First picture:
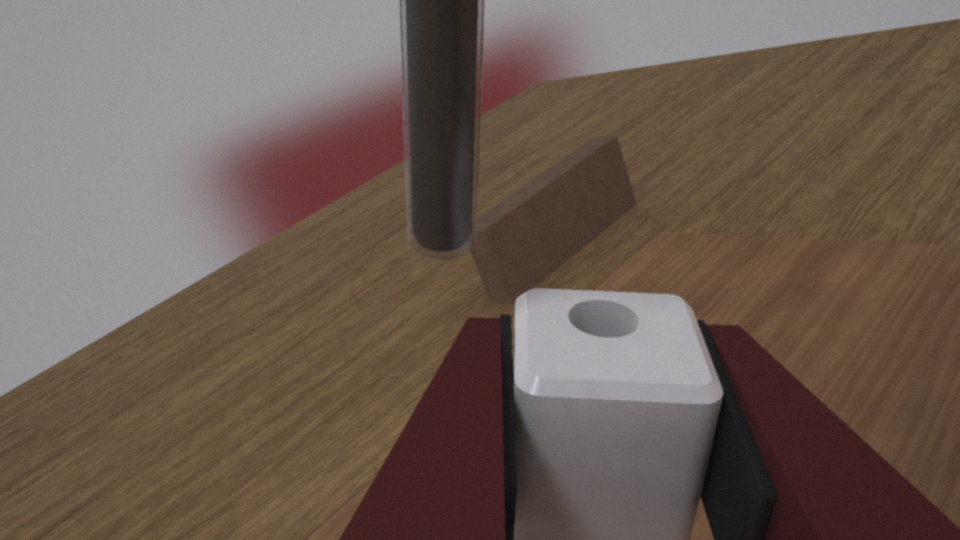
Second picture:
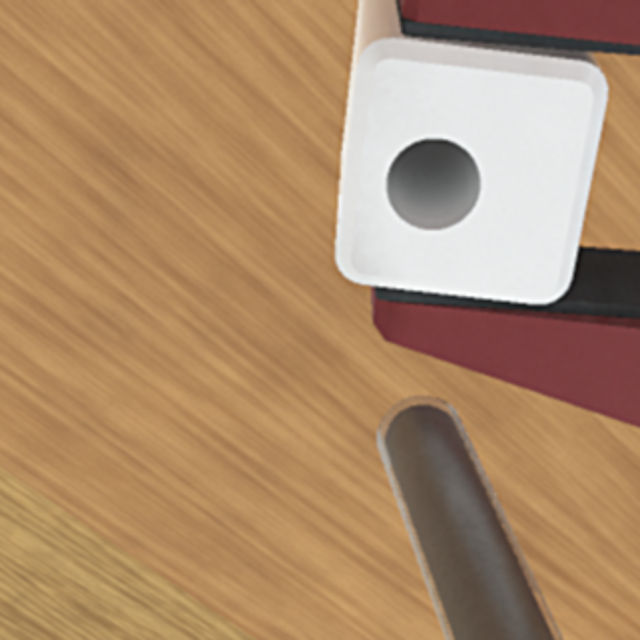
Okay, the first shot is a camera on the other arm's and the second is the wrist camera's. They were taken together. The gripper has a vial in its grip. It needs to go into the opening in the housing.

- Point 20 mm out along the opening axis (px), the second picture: x=440, y=259
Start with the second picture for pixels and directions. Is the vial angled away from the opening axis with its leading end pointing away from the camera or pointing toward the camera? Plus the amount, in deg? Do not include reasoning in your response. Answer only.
1 deg toward
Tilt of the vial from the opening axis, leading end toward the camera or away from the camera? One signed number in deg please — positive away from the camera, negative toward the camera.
-1
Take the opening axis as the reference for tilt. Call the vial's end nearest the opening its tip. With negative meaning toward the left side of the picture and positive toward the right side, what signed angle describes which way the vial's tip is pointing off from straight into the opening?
-9°
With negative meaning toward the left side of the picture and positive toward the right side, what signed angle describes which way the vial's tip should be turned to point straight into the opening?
+9°
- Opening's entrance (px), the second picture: x=433, y=185
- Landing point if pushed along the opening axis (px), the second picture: x=415, y=383
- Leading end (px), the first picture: x=442, y=241
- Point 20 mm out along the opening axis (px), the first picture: x=620, y=175
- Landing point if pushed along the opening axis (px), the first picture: x=441, y=315
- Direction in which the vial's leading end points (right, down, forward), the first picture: [-0.03, 0.79, 0.62]
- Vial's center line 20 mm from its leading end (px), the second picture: x=461, y=535
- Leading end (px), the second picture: x=417, y=430
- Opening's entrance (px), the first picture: x=603, y=318
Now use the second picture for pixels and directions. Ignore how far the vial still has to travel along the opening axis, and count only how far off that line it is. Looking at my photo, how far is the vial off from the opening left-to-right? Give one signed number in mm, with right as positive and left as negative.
-3.1 mm
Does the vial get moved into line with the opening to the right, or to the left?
right
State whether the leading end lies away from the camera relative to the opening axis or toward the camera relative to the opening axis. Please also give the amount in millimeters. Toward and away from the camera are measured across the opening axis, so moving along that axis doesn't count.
21.0 mm away
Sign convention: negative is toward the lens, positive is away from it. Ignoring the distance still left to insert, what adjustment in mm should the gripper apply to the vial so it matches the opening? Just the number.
-21.0
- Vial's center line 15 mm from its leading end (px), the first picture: x=442, y=132
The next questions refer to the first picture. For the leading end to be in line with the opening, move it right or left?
Right
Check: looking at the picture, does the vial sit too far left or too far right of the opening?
Too far left
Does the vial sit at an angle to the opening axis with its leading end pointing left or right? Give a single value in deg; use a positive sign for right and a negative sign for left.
-1
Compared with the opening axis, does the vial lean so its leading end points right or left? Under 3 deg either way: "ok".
ok
